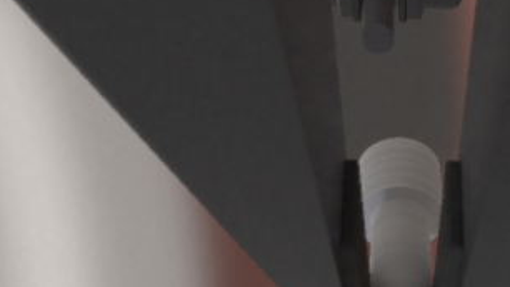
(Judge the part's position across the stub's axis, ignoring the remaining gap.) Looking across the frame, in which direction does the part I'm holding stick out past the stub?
To the right.
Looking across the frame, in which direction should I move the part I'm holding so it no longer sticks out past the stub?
To the left.
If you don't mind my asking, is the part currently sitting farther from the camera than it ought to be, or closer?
farther
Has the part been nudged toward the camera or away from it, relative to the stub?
Away from it
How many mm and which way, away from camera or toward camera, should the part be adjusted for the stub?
10.1 mm toward the camera.
